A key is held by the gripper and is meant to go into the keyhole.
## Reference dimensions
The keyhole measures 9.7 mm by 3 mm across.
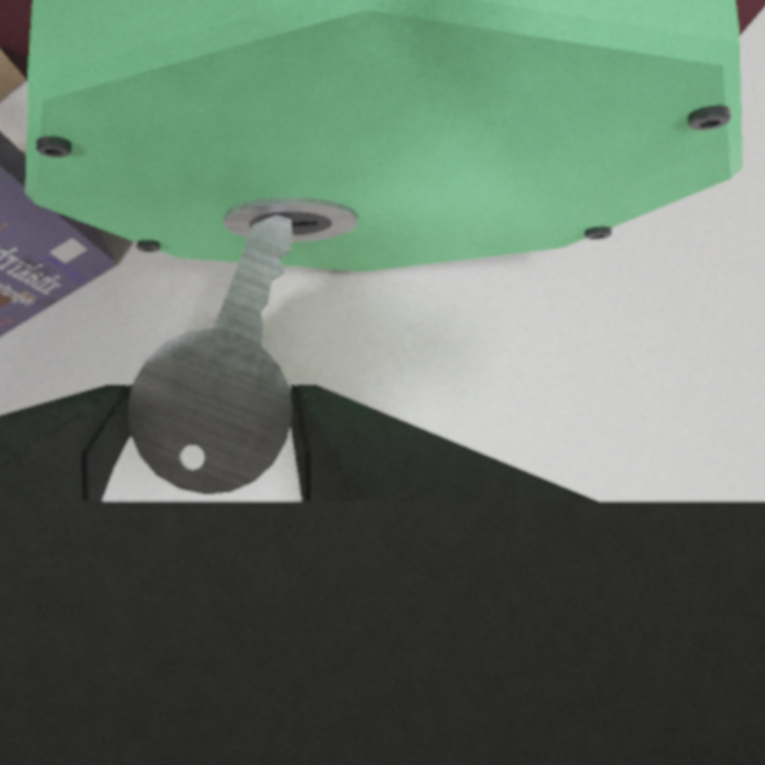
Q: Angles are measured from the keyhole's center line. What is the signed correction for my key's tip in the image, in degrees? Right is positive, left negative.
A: -20°

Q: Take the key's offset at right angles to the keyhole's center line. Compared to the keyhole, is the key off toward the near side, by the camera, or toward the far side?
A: Toward the near side, 5 mm.

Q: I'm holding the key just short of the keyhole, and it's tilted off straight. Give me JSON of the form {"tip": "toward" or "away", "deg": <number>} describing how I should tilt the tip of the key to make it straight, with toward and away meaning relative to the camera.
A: {"tip": "away", "deg": 2}

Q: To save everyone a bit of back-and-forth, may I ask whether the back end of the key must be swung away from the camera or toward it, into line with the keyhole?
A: Toward

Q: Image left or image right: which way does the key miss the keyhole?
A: Image left

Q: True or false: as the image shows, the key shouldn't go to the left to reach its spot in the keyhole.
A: True

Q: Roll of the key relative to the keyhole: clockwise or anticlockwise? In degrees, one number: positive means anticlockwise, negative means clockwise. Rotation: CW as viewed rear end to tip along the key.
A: -7

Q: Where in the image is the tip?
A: x=283, y=219

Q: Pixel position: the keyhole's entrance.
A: x=290, y=223

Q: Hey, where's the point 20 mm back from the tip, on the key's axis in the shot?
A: x=242, y=326

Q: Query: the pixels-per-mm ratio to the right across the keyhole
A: 5.6

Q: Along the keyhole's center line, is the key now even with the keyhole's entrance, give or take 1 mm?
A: Yes

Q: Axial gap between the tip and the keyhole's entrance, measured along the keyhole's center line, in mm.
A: 1 mm

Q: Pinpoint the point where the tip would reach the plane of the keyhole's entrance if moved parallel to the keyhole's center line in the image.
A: x=283, y=215
